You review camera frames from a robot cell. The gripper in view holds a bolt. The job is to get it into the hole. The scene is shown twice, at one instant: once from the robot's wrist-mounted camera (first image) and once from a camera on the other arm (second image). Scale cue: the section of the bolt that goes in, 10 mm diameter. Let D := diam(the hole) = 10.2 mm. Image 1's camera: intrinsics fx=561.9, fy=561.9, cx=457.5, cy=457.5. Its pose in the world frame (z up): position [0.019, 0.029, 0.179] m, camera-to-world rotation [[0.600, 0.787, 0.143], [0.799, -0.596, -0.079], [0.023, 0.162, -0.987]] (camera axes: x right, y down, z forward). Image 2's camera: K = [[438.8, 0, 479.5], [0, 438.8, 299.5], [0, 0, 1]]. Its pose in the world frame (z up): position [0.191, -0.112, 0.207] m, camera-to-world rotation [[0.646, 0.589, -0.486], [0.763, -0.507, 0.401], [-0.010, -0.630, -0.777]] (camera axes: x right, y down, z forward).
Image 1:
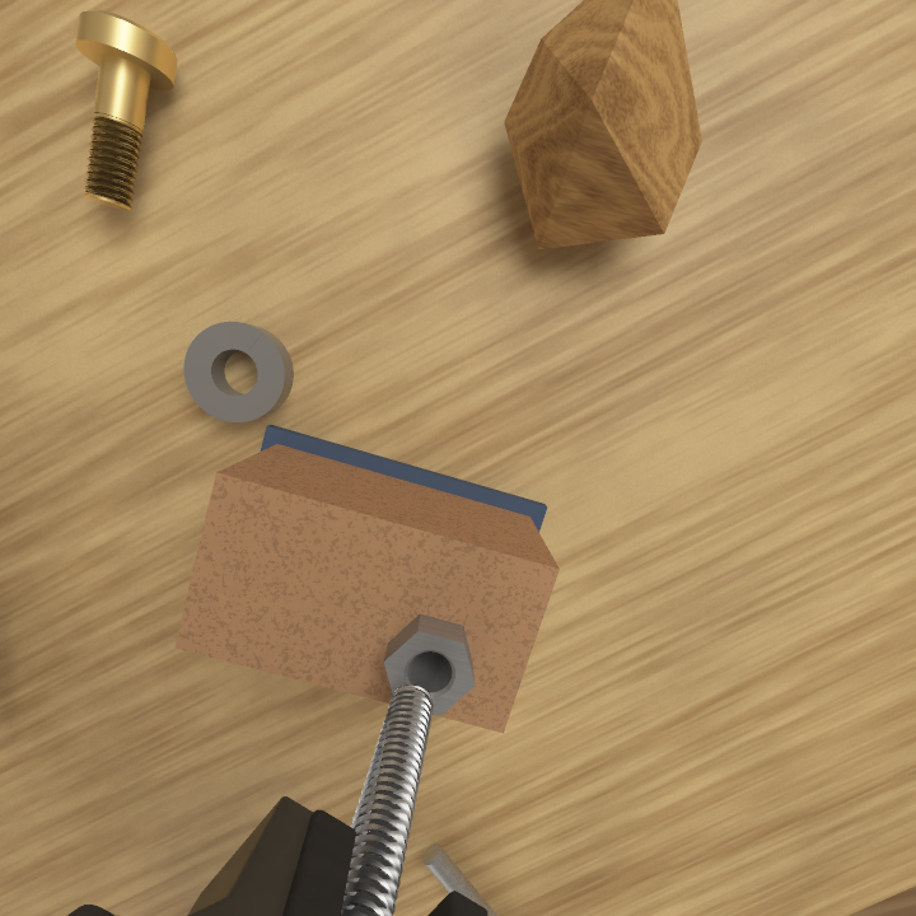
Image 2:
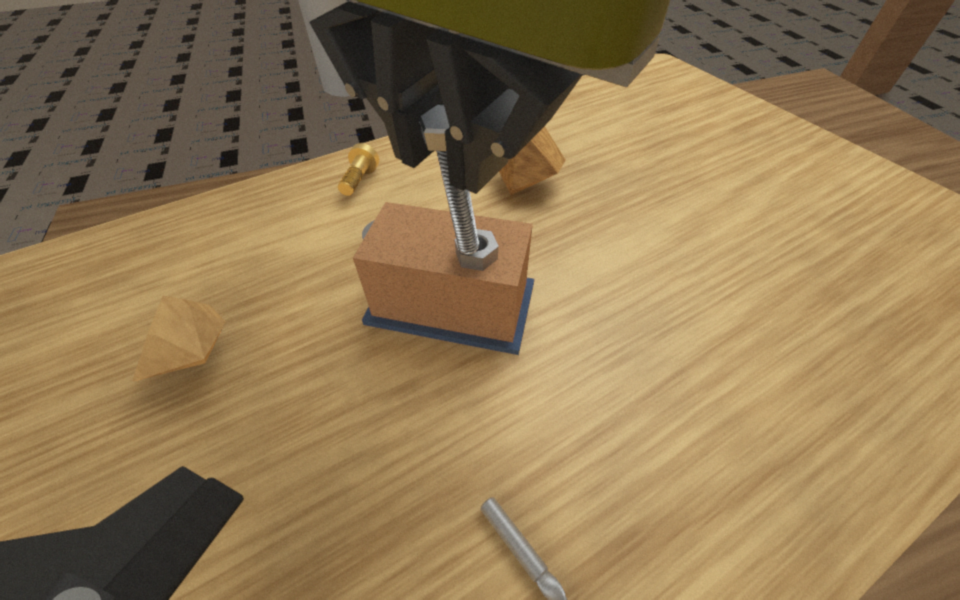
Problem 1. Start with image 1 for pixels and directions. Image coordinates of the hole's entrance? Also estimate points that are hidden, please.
(429, 674)
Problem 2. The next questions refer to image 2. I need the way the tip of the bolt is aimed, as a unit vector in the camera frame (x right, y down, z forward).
[0.11, 0.57, 0.82]
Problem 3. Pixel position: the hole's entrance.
(476, 242)
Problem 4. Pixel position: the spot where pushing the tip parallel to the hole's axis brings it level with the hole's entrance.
(468, 250)
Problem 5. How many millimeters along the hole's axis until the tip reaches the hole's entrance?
3 mm
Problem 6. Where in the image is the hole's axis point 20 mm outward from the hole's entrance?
(475, 209)
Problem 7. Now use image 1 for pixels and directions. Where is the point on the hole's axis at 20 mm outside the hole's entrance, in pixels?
(427, 730)
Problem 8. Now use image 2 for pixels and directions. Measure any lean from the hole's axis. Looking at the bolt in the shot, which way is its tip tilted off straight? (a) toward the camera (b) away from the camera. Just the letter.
b
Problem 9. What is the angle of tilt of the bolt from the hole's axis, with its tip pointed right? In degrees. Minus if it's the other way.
6
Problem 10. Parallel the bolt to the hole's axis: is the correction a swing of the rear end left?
No
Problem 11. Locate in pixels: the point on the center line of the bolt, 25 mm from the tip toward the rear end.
(460, 207)
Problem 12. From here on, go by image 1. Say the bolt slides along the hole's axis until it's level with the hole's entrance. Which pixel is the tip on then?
(413, 695)
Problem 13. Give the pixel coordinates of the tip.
(412, 702)
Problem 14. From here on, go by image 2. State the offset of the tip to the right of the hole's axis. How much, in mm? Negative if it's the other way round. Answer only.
-4
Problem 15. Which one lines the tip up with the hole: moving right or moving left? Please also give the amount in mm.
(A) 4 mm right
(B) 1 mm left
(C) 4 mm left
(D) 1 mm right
A
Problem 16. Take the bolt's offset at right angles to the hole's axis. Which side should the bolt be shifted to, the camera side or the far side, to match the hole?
The far side, 5 mm.
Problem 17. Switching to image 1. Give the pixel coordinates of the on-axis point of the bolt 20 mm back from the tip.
(395, 770)
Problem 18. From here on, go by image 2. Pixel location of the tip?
(468, 246)
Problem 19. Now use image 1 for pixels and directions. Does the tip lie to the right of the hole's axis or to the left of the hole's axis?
Left
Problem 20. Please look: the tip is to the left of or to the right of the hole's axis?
Left
